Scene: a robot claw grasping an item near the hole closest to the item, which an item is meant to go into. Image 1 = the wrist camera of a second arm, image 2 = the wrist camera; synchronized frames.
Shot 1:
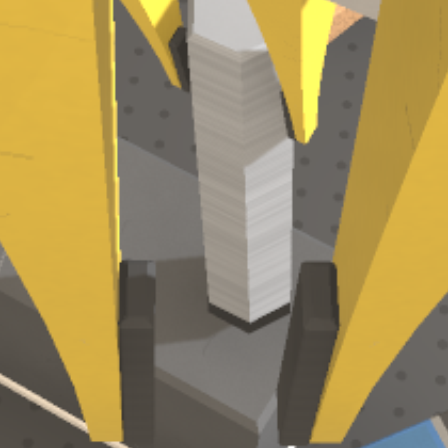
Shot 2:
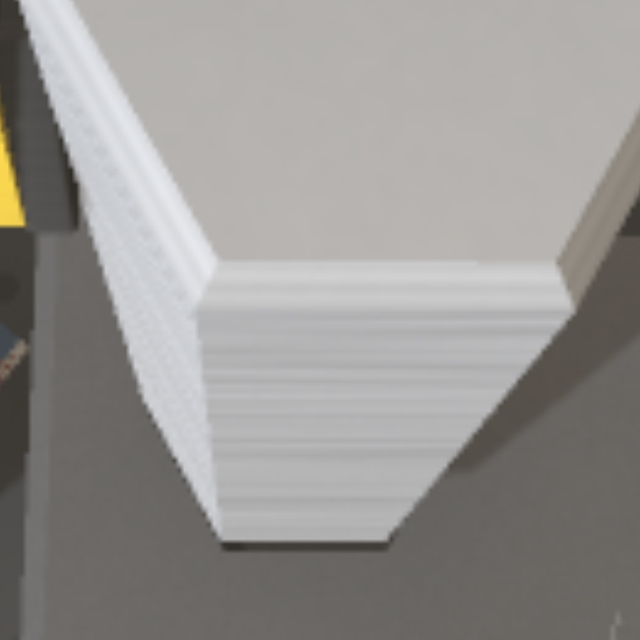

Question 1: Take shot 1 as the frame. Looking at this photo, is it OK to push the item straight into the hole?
Not yet. Swing the item's rear end 4 degrees right and 2 degrees towards the camera, pivoting on its tip. Then push it straight in.
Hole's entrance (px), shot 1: (248, 291)
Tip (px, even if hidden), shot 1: (249, 284)
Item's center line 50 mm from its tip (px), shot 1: (245, 166)
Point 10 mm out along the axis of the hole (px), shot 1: (250, 272)
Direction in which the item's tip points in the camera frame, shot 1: [0.04, 0.50, 0.86]
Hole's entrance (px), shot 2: (305, 408)
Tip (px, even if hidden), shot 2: (303, 402)
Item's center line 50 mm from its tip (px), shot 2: (328, 275)
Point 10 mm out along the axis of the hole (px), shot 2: (297, 388)
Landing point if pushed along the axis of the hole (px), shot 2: (305, 409)
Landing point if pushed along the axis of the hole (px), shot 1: (249, 290)

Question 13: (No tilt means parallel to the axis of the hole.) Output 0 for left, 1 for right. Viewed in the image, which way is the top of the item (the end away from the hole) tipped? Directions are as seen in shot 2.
1

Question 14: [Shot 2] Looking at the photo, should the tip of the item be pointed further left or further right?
It should be pointed further right.
